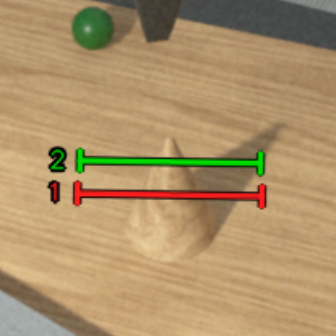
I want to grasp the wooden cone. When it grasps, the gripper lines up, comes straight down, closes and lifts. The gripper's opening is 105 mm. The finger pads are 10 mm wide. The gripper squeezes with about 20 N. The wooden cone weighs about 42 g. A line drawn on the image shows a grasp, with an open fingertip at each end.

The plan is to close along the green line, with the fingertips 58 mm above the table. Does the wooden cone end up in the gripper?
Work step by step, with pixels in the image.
Open fingertips: (80, 160) and (260, 163)
Way in: clear.
The fingers overlap it by 20 mm from their tips.
Width at the pads: 16 mm
Once gripped, the pads press on it about 20° from head-on.
Weight: about 42 g
Center of mass: (170, 204), 0 mm horizontally from the middle of where it's gripped
The pads can hold that.
Answer: Yes.
